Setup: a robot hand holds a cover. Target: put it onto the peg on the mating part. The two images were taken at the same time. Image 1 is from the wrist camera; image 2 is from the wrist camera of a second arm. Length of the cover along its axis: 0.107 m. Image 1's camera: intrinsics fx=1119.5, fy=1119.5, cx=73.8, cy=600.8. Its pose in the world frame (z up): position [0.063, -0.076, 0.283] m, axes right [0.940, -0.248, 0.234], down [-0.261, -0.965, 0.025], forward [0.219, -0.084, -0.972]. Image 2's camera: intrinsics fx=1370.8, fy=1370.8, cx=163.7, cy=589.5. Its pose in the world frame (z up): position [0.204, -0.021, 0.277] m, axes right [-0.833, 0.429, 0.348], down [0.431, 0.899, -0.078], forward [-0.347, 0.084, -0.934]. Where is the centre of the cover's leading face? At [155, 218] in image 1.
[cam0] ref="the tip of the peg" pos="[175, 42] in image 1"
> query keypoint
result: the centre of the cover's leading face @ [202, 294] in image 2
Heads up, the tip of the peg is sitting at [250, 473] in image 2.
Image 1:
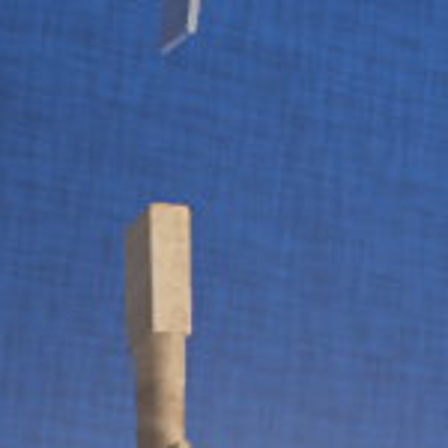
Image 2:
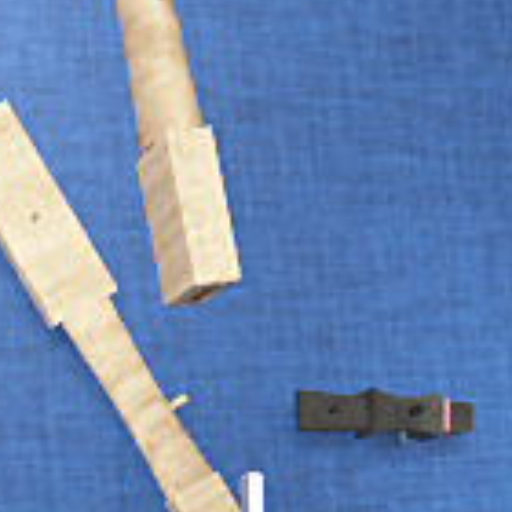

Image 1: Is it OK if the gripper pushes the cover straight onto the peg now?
Not yet. Swing the cover's tail end 8 deg left and 5 deg towards the camera, pivoting on its leading end. Turn it 14 deg clockwise, as seen from its tail end. Move the cover 8 mm towards the camera. Then guide it straight on.
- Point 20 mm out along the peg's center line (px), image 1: [158, 175]
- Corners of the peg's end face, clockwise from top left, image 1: [156, 52], [187, 28], [195, 32], [164, 56]
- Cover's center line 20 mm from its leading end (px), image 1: [158, 352]
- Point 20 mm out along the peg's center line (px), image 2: [244, 306]
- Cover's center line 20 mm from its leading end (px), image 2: [170, 134]
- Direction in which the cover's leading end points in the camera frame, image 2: [0.20, 0.98, 0.03]
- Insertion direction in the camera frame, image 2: [0.03, 1.00, 0.02]
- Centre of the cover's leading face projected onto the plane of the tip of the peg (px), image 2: [208, 478]
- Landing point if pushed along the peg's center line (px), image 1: [173, 73]
